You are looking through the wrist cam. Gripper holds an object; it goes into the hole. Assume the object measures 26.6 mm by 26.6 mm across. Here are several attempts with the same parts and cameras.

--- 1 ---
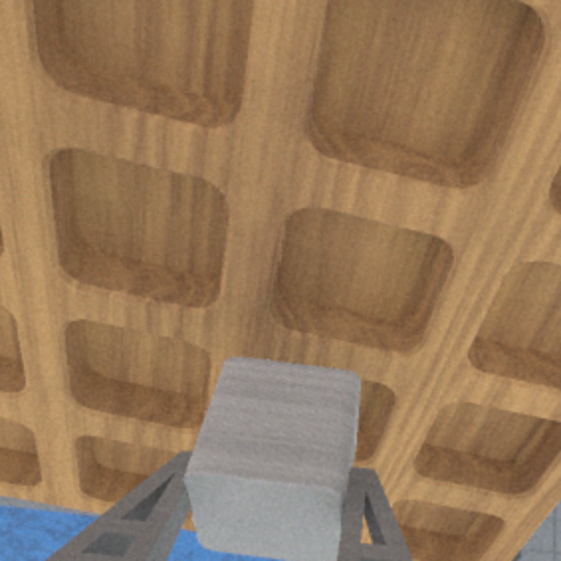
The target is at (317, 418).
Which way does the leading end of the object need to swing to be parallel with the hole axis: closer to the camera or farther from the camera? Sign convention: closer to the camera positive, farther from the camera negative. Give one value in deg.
-1
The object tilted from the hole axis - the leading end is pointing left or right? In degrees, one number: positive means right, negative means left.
2
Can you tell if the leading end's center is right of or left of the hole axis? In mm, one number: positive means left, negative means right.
5.7

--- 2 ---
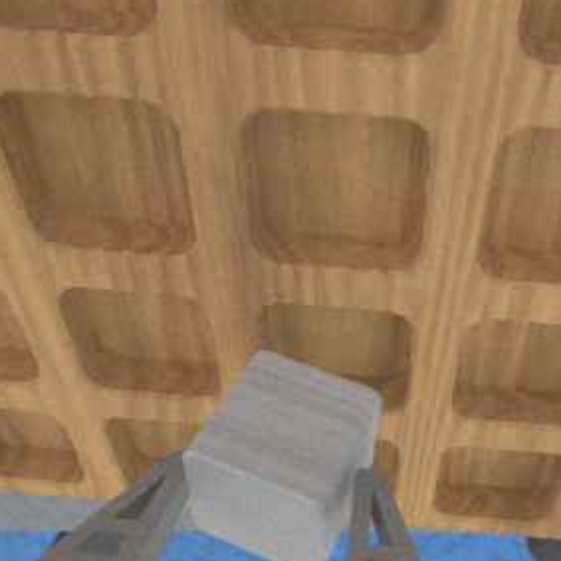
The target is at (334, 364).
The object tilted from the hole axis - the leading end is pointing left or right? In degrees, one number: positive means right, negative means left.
17
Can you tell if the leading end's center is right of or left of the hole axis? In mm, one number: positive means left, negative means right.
2.3

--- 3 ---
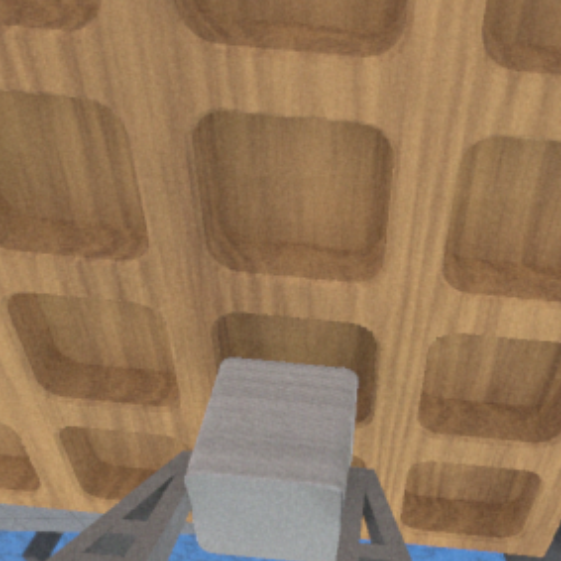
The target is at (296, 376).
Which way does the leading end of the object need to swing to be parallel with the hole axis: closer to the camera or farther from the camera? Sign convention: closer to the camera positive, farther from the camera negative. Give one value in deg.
0
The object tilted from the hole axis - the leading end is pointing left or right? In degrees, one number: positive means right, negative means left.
0
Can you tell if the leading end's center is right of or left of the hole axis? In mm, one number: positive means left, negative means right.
0.0

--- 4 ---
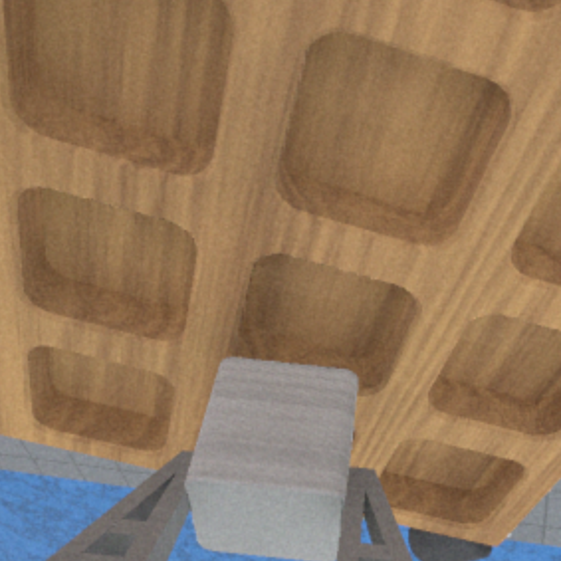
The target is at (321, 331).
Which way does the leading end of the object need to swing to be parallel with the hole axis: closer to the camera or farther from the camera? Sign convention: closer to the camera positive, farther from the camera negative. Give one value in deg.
-2
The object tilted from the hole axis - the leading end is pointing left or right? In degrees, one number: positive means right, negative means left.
0
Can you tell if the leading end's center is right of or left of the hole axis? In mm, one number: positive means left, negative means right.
3.5

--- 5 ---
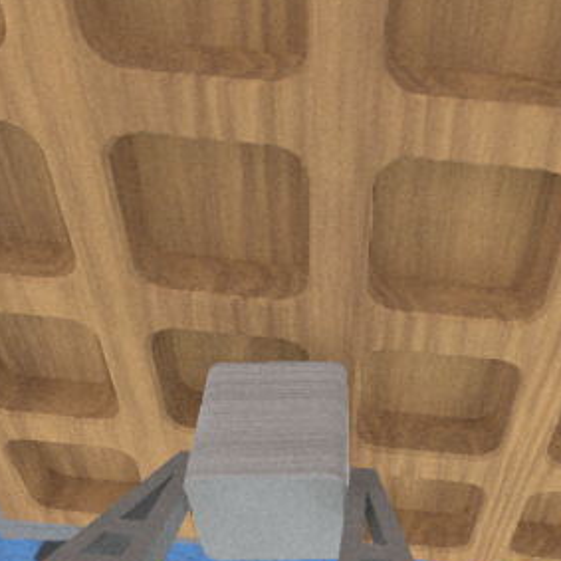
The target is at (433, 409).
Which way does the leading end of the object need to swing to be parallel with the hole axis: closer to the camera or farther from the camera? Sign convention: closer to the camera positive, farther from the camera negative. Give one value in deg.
2
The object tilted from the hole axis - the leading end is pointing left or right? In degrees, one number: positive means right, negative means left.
-5
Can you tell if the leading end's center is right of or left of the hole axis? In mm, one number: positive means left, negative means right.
31.3
